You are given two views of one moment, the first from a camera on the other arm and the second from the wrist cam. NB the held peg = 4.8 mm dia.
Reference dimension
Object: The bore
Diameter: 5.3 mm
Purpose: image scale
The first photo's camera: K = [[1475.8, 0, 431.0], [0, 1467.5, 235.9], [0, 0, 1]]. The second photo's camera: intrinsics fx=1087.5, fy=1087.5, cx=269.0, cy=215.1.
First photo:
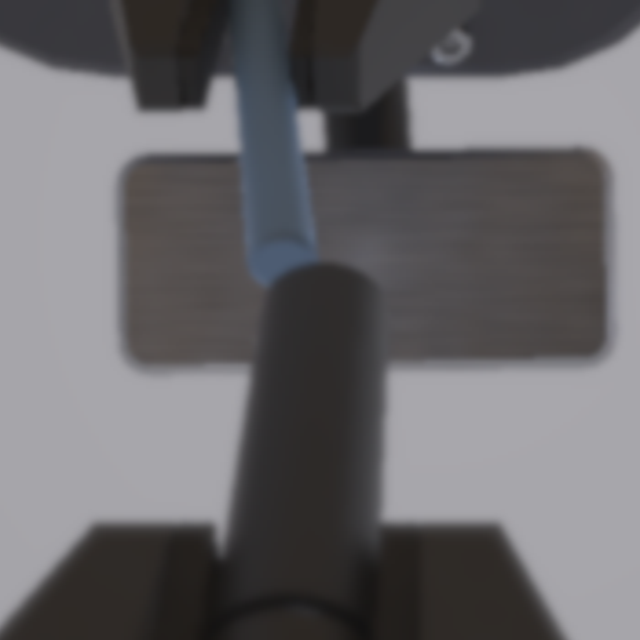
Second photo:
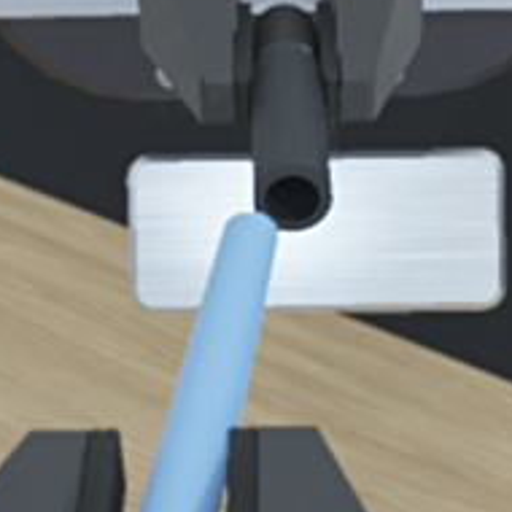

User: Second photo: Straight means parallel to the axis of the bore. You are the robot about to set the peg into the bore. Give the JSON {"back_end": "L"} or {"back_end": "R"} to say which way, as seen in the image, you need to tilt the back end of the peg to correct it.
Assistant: {"back_end": "R"}
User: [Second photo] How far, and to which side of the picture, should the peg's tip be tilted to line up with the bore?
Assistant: 8° to the left
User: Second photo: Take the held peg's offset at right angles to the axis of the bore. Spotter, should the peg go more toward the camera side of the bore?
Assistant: No
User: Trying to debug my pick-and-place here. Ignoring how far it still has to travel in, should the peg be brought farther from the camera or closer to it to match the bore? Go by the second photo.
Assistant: Farther
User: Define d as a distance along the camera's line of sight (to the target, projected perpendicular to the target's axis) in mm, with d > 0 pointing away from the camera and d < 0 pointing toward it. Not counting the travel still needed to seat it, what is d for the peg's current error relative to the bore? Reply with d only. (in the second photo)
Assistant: -4
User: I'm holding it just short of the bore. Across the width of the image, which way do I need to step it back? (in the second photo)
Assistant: To the right.
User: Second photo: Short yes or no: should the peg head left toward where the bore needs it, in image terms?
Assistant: No
